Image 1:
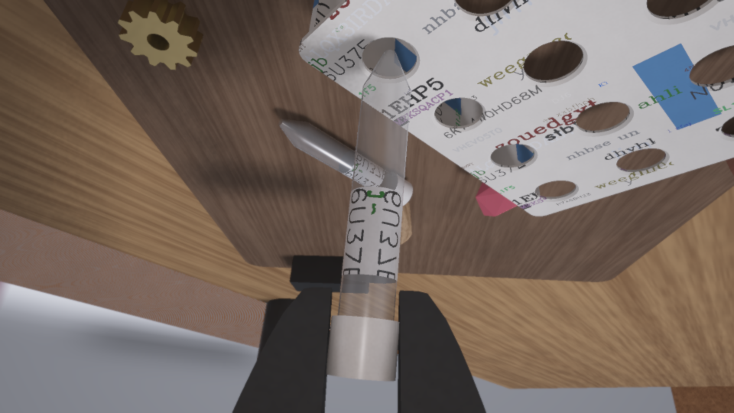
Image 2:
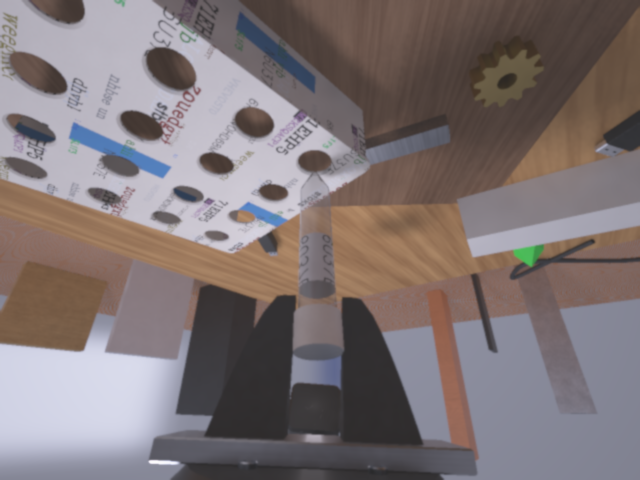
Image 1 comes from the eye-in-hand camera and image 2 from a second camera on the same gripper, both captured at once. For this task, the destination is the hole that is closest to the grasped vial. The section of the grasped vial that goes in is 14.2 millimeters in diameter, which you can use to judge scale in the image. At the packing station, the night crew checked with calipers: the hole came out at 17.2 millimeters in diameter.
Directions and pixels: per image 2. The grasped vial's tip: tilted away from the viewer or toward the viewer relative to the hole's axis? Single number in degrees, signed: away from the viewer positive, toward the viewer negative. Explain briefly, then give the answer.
If it were straight, the grasped vial would be seen about 50° from end-on
It's seen about 39° from end-on
Its rear end leans 50 - 39 = 11° toward the viewer, so its tip points away from the viewer
=> 11
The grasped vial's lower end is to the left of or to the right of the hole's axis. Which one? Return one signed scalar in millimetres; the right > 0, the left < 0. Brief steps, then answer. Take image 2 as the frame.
Tip at (314, 174), hole at (314, 163)
Gap along the axis ≈ 2.4 mm
Pushed straight in, it lands at (314, 170)
Its miss has a component of 0.1 px to the left
Scale that way ≈ 1.95 px/mm
Offset = 0.1 / 1.95 = 0.1 mm
=> -0.1
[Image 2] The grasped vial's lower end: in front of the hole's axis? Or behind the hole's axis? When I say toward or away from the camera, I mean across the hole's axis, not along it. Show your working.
Image 2: tip at (314, 174), hole at (314, 163)
Image 1: tip at (390, 53), hole at (389, 61)
Let g be the gap along the axis, d the offset away from image 2's camera, and s the offset to the right in image 2
s ≈ 0.0 mm
In image 2 it looks 5.5 mm out along the axis: 0.75 g + 0.67 d = 5.5
In image 1 it looks -2.3 mm out along the axis: 0.7 g - 0.72 d - 0.02 s = -2.3
Solving: g = 2.4 mm, d = 5.5 mm
=> behind
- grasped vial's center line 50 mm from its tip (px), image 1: (375, 212)
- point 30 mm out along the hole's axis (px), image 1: (384, 139)
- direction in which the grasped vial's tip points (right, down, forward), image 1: [0.09, -0.95, 0.29]
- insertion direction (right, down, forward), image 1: [0.07, -0.88, 0.47]
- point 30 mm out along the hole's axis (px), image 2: (314, 213)
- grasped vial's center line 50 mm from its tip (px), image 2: (316, 252)
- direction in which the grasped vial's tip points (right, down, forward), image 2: [-0.02, -0.78, 0.62]
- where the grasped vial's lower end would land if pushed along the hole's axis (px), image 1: (390, 47)
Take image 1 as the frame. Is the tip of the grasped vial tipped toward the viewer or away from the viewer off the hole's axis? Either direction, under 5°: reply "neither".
toward
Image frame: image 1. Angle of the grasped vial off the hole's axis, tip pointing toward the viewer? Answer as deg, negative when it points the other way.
11
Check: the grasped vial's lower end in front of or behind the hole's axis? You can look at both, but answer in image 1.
in front
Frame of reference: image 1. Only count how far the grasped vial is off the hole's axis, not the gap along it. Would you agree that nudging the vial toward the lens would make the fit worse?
Yes
